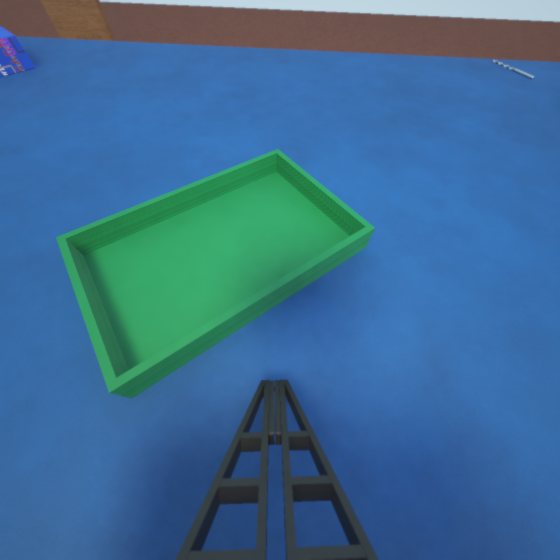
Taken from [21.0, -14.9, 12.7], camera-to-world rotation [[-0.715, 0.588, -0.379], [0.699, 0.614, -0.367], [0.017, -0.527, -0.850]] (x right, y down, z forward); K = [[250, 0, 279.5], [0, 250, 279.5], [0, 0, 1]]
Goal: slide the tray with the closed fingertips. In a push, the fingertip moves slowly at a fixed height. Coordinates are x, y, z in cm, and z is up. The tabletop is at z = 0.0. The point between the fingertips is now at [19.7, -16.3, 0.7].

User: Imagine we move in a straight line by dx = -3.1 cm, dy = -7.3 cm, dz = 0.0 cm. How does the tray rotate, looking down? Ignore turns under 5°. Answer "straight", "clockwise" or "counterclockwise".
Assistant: straight
